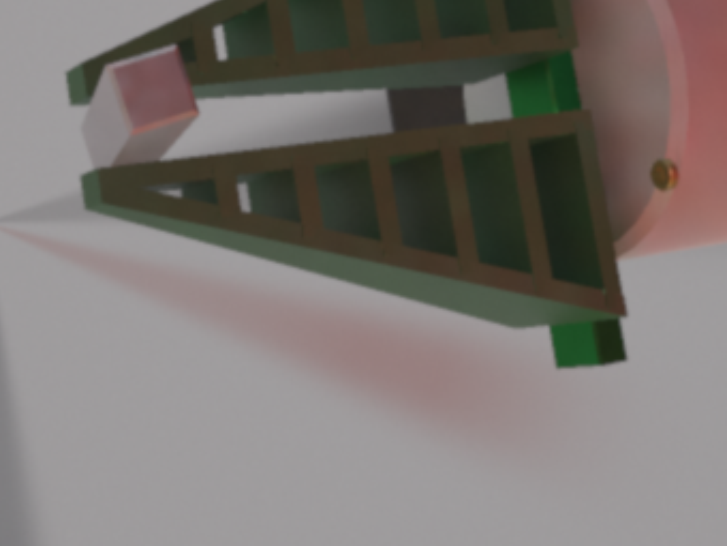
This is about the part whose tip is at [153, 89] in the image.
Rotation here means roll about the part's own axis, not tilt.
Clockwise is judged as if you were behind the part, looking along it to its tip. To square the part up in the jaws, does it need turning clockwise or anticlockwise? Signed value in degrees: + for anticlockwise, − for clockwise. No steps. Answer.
10

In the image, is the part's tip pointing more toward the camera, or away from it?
toward

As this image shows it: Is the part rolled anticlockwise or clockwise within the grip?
anticlockwise
